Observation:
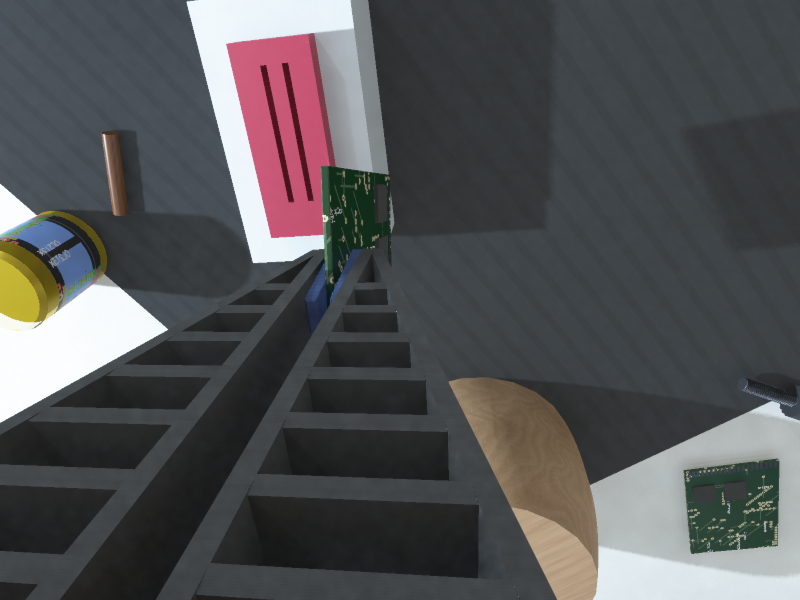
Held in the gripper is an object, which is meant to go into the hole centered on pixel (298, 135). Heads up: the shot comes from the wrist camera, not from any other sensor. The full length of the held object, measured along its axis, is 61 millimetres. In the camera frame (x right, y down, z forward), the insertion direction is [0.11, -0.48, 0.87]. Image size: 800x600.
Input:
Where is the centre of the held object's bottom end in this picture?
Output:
(388, 245)

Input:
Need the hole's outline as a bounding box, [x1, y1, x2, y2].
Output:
[281, 62, 313, 201]

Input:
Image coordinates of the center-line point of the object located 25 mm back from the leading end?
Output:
(370, 254)

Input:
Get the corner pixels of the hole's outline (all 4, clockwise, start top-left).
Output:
(281, 63), (288, 62), (313, 200), (308, 201)

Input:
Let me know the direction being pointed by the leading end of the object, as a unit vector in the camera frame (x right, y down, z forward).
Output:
[0.17, -0.19, 0.97]

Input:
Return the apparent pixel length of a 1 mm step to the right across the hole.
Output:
3.1

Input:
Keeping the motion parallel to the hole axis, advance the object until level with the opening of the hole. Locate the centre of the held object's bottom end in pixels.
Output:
(394, 225)

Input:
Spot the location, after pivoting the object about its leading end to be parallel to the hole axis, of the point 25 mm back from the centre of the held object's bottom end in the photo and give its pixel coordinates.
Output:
(376, 282)

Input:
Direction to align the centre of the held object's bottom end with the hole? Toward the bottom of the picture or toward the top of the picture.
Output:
up

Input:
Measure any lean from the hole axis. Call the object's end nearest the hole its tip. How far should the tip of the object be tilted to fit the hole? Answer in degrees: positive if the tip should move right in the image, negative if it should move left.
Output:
-4°

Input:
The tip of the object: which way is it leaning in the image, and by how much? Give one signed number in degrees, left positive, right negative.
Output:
-4°

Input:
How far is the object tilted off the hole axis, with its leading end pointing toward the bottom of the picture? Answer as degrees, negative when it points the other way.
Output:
17

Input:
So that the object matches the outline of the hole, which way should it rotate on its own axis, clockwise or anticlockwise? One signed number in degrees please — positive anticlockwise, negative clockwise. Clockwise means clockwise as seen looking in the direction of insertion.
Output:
3

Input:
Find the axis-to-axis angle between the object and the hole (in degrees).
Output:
18 degrees
